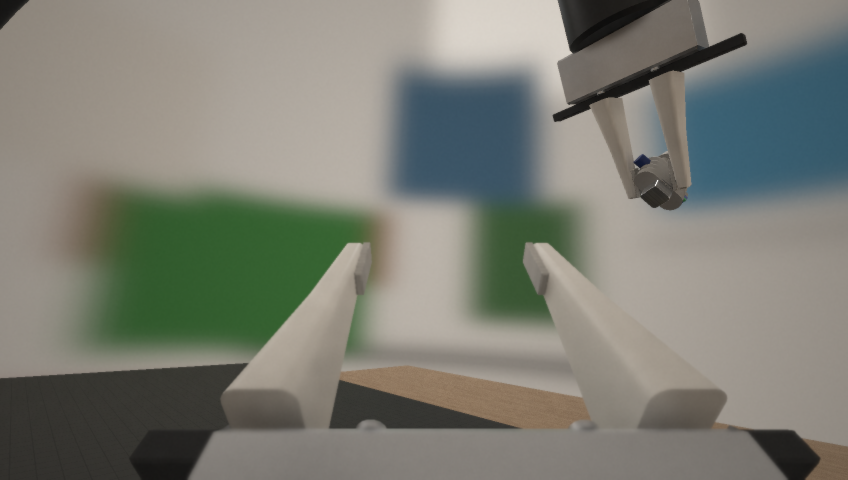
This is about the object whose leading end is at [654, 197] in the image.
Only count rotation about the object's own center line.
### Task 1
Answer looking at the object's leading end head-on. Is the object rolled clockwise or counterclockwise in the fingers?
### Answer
Counterclockwise
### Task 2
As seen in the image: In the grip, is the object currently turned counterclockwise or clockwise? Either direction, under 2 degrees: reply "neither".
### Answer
Counterclockwise
